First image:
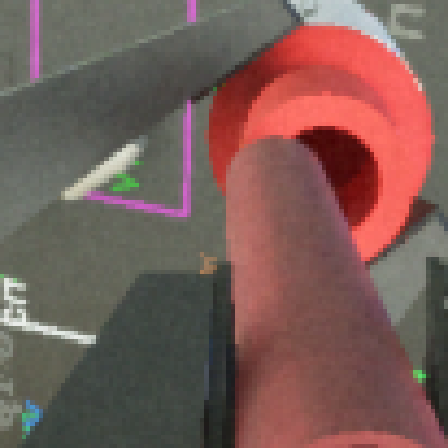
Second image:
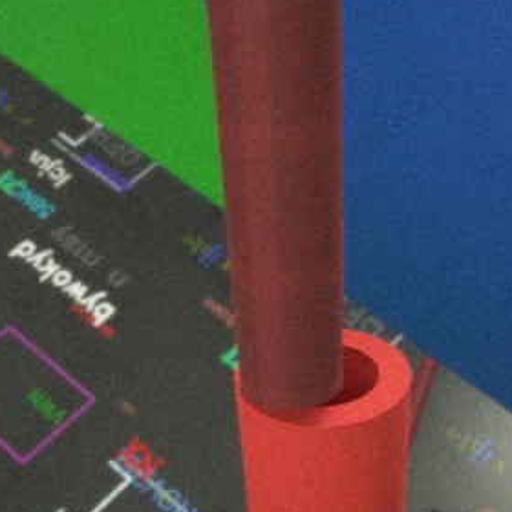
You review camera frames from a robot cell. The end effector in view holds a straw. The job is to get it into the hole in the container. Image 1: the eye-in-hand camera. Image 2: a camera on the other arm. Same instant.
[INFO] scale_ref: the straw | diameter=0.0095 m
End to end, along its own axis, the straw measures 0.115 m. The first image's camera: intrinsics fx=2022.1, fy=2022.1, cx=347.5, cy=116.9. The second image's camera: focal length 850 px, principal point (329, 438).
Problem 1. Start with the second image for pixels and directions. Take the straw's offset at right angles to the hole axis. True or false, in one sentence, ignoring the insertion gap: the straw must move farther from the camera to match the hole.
True, it must move farther from the camera.
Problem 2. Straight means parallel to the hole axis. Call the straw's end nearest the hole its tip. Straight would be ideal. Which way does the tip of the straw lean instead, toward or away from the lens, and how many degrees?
Toward the lens, 3°
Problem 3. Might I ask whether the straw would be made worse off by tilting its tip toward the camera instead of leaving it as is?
Yes
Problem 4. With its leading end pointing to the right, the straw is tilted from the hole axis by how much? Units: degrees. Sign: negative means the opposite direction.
0
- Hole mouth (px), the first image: (325, 182)
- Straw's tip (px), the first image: (274, 184)
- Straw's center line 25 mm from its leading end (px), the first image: (283, 222)
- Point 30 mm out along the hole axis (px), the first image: (331, 236)
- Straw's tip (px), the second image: (291, 381)
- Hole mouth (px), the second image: (322, 373)
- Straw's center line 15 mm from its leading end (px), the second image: (284, 224)
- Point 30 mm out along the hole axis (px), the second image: (314, 39)
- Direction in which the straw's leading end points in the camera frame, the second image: [0.01, 0.81, 0.58]
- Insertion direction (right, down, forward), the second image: [0.02, 0.79, 0.62]
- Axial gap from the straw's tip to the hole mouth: 2 mm
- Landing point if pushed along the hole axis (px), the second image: (292, 397)
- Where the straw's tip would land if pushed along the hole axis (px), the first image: (275, 182)
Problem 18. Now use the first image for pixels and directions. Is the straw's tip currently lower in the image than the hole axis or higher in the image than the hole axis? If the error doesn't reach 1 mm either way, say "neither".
neither
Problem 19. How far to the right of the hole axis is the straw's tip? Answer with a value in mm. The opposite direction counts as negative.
-5
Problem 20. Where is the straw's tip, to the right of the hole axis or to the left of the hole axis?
Left
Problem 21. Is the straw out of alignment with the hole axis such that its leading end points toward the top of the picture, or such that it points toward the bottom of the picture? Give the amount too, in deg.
1° down
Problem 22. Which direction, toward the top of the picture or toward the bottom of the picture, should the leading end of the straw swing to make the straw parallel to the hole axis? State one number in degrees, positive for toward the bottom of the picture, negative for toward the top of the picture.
-1
